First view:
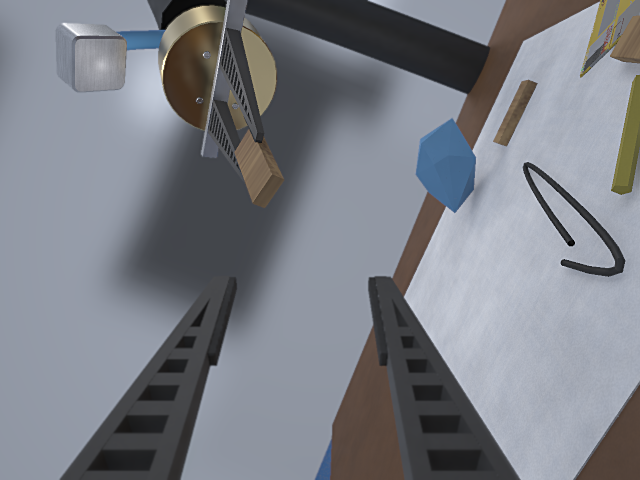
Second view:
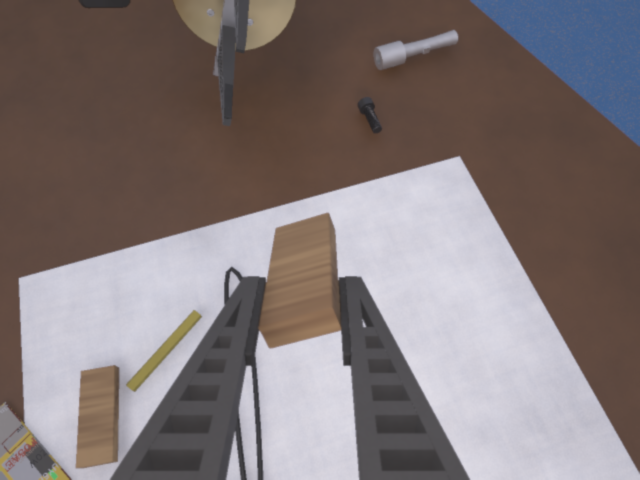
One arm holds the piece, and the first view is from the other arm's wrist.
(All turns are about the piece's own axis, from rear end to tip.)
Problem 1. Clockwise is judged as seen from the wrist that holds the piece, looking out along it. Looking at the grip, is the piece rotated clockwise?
No
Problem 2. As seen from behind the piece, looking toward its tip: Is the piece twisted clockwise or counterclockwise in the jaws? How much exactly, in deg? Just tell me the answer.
Counterclockwise, 18.5°
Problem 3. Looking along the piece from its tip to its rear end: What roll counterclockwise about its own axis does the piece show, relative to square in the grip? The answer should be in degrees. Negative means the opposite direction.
-18.5
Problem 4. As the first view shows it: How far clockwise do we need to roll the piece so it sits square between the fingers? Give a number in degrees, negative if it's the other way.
-18.5
